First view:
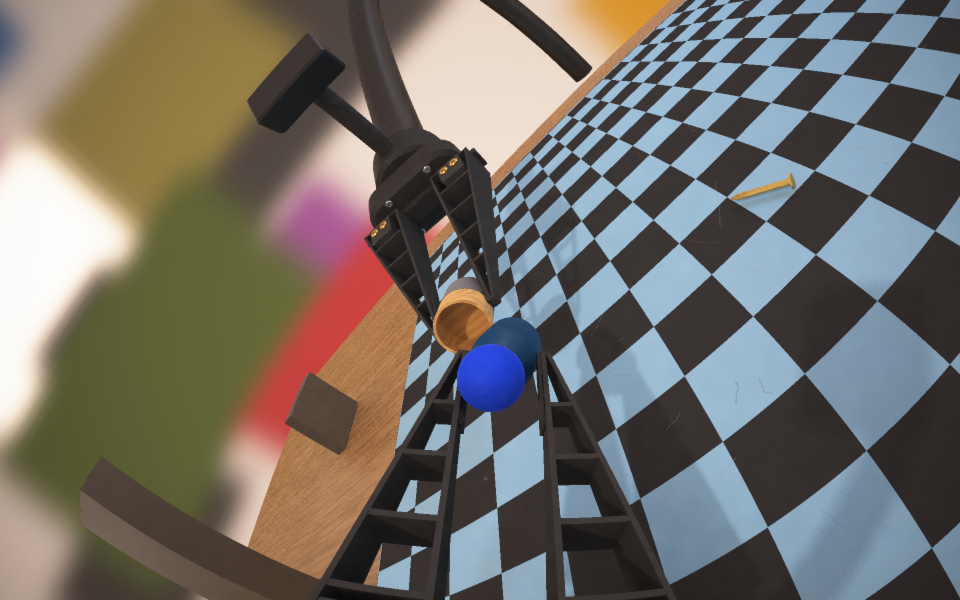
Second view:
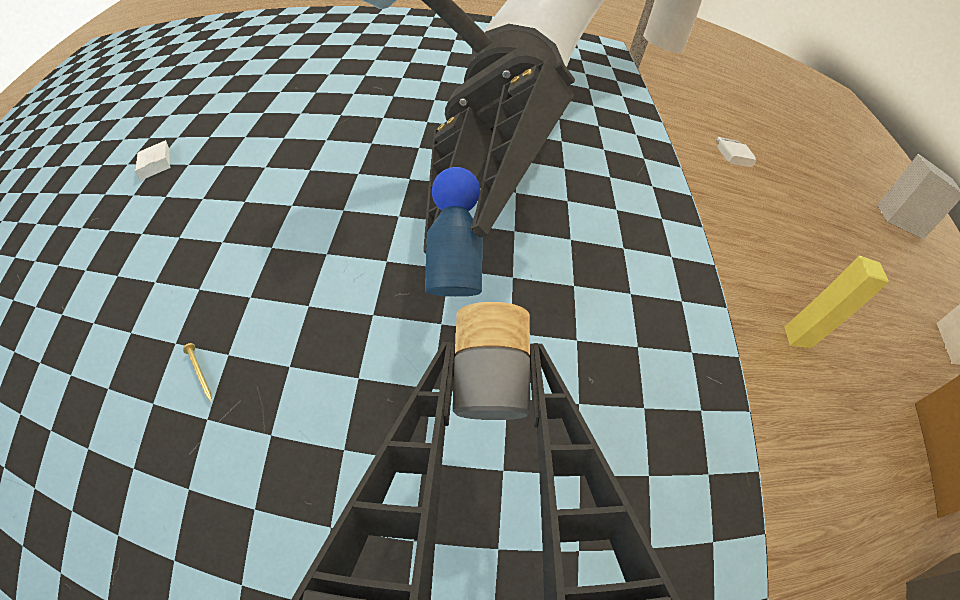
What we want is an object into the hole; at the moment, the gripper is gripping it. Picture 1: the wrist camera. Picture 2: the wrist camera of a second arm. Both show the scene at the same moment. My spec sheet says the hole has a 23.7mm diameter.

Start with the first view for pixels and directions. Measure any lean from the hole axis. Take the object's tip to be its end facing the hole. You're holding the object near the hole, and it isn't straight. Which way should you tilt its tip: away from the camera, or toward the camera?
toward

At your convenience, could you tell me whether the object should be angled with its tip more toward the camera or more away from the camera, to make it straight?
Toward

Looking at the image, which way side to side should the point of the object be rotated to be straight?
Left

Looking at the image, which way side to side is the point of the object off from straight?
Right

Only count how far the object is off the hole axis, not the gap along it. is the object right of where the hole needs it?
yes
